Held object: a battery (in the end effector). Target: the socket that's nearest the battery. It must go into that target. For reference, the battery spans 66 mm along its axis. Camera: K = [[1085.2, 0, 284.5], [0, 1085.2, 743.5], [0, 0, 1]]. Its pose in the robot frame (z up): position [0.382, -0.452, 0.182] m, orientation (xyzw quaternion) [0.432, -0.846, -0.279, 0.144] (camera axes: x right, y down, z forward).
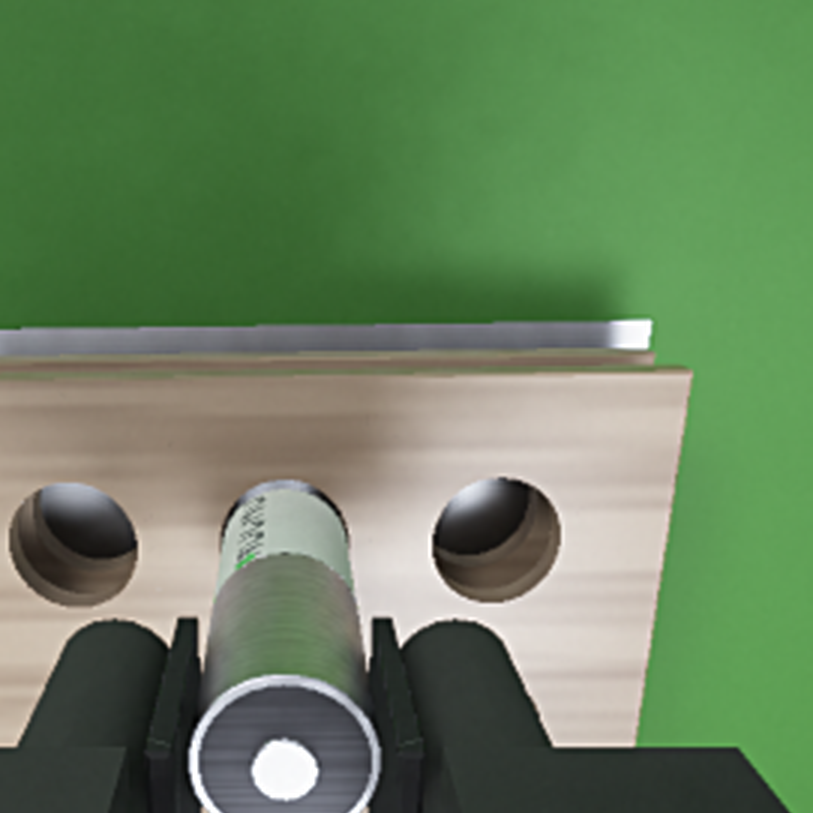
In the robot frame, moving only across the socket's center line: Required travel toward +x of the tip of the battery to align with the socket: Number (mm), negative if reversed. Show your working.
Move to the right ≈ -0.1 mm, along [-0.59, -0.81, 0.00]
Move further from the camera ≈ -0.3 mm, along [-0.80, 0.58, 0.16]
x: -0.1 × -0.59 + -0.3 × -0.8 = 0.3 mm
So: 0.3

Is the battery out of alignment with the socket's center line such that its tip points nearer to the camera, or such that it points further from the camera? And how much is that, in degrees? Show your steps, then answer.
If it were straight, the battery would be seen about 17° from end-on
It's seen about 18° from end-on
Its tail end leans 18 - 17 = 1° further from the camera, so its tip points nearer to the camera
So: 1° nearer

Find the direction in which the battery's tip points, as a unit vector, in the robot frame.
[-0.12, 0.09, -0.99]

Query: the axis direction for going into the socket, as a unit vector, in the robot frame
[-0.13, 0.09, -0.99]

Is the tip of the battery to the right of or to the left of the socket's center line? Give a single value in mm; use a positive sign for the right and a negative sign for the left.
0.1

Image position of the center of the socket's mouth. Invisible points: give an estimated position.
(284, 544)

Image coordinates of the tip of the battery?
(285, 550)

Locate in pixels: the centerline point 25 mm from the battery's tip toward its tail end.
(285, 611)

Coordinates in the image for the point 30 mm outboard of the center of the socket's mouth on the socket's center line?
(284, 617)

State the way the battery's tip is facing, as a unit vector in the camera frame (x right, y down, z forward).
[0.00, -0.47, 0.88]

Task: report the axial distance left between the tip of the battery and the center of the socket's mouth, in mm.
1.8

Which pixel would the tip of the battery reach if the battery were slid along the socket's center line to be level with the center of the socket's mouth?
(285, 546)

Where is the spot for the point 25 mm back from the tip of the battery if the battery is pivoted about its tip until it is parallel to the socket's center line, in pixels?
(285, 610)

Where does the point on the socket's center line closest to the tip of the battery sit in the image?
(284, 548)
